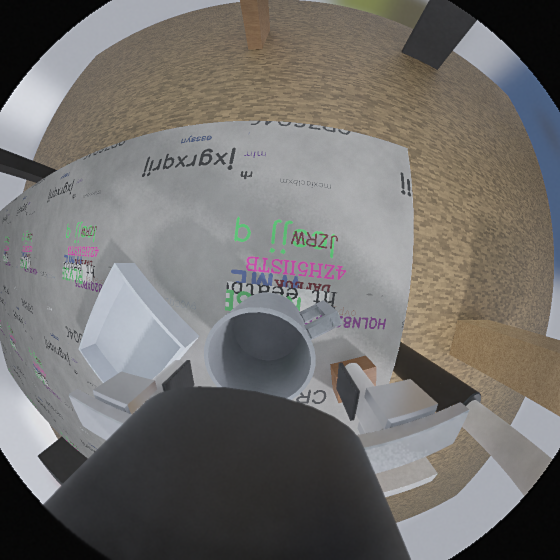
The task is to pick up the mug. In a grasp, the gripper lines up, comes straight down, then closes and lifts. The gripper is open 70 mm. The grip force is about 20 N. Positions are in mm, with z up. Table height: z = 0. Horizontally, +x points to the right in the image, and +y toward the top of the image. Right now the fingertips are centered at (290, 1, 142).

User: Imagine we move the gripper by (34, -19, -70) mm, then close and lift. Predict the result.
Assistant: It's held firmly, and lifts cleanly.
